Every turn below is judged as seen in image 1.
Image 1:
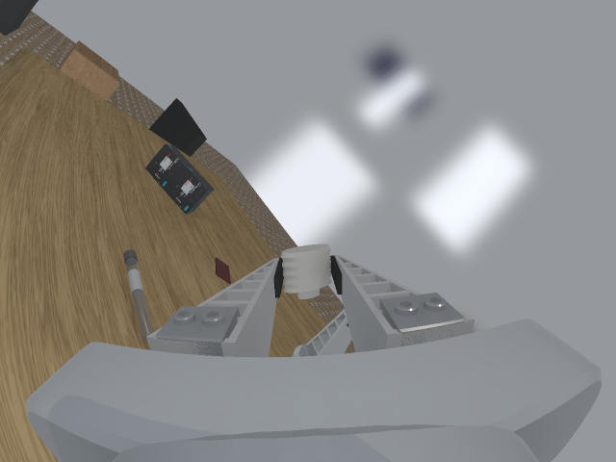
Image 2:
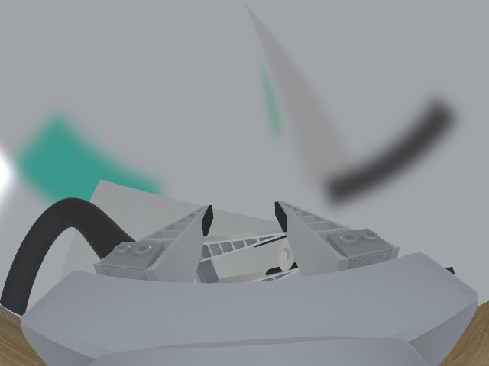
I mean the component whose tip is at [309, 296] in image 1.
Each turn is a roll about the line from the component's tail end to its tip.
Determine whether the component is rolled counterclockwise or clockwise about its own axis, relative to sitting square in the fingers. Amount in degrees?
counterclockwise, 27 degrees
